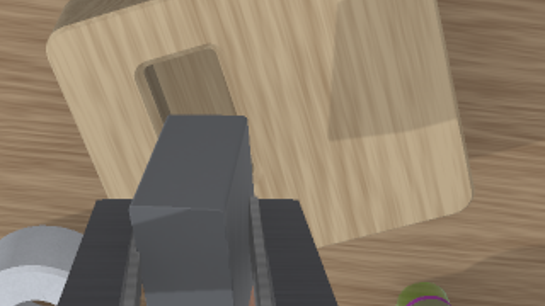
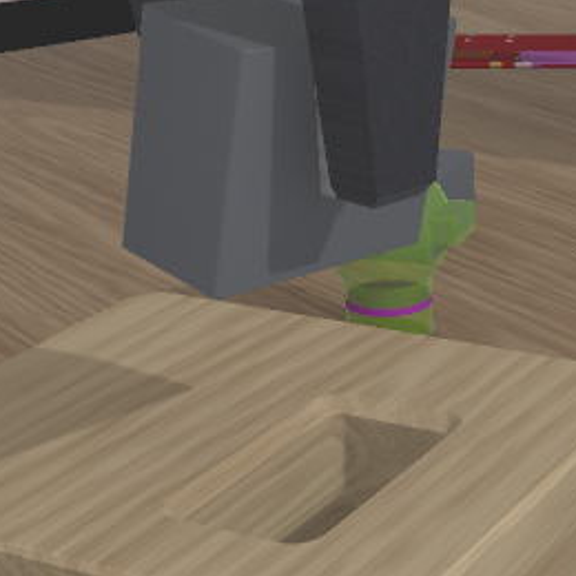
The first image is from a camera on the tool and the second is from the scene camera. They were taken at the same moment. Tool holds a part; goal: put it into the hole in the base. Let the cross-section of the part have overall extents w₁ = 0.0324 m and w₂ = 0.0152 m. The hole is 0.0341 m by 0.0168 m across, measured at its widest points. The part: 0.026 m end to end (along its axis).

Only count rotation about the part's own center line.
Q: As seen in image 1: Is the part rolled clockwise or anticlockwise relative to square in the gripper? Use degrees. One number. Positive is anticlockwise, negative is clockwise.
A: +6
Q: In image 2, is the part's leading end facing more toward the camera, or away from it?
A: Away
